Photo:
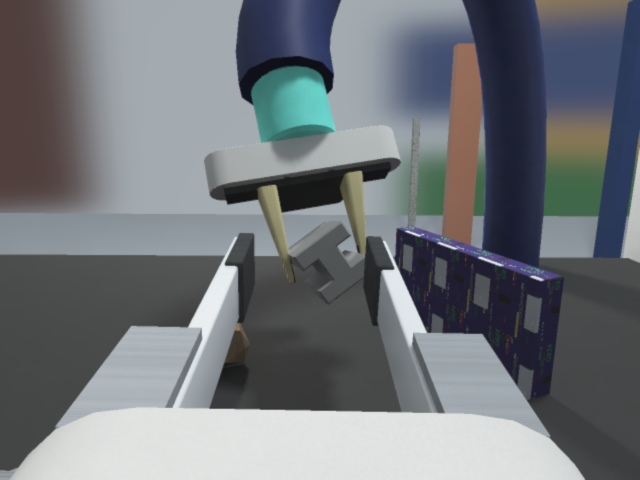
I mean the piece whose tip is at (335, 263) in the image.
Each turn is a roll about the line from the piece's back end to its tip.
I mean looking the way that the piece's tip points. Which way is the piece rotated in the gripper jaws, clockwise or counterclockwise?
Clockwise
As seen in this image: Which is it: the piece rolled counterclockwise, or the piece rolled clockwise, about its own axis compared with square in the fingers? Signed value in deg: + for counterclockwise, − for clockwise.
26
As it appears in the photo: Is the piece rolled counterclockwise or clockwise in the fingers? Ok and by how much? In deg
Counterclockwise, 26 degrees
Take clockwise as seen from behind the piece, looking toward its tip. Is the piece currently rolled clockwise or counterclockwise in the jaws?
Clockwise
